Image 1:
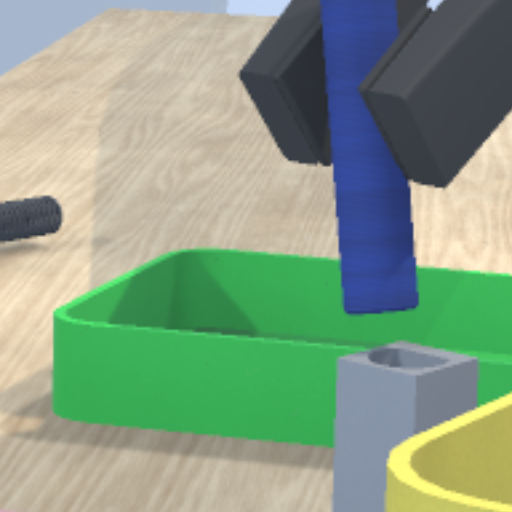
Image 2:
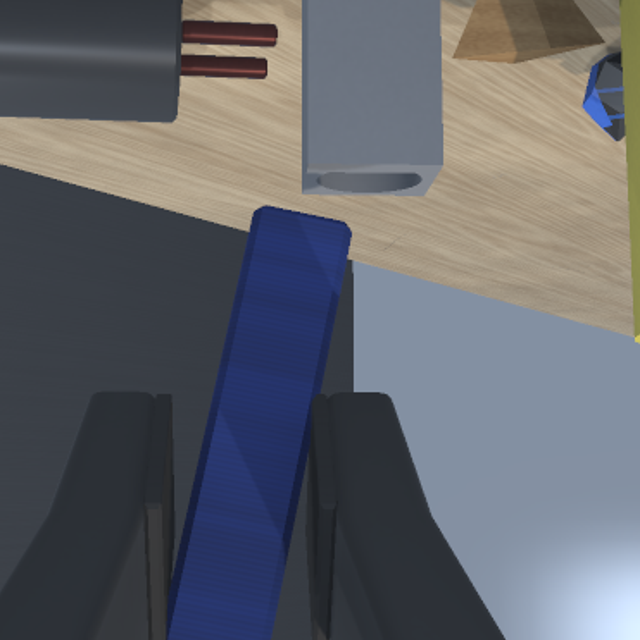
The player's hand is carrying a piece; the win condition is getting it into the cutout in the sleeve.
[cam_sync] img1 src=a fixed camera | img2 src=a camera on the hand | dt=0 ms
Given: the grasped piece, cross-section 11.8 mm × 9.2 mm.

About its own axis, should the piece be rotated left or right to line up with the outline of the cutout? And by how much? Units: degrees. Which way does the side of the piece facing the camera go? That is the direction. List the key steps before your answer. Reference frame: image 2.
Across its tip, its midline runs from (258, 210) to (347, 229)
Matched to the cutout, that would run from (258, 210) to (347, 229)
So it's rolled about 0°
Answer: 0 degrees
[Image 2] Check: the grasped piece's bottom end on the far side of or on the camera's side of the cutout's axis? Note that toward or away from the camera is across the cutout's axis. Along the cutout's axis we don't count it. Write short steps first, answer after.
Image 2: tip at (303, 219), cutout at (369, 180)
Image 1: tip at (381, 311), cutout at (408, 357)
Let g be the gap along the axis, d the offset away from image 2's camera, and s the offset to the right in image 2
s ≈ -7.8 mm
In image 2 it looks 4.5 mm out along the axis: 0.97 g + 0.24 d + 0.01 s = 4.5
In image 1 it looks -4.5 mm across the axis (right is positive): -0.56 d + 0.83 s = -4.5
Solving: g = 5.6 mm, d = -3.5 mm
Answer: camera's side
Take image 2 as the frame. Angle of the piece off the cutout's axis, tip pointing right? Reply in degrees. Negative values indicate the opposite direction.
11
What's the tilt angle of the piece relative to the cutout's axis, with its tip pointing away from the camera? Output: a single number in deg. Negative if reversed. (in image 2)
5
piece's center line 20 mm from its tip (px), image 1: (372, 183)
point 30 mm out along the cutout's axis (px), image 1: (416, 165)
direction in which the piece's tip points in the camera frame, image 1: [0.08, 1.00, -0.01]
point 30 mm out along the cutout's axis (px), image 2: (371, 432)
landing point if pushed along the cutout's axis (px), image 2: (303, 173)
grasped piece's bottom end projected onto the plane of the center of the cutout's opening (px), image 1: (380, 345)
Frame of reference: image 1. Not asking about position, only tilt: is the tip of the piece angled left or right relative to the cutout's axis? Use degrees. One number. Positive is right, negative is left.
7
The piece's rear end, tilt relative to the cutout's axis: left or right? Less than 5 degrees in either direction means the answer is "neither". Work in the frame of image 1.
left
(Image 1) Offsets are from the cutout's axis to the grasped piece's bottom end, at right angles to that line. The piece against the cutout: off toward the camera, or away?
away
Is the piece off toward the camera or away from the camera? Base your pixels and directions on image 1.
away from the camera
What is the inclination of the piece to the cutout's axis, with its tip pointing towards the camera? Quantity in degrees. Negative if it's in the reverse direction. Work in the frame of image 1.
10
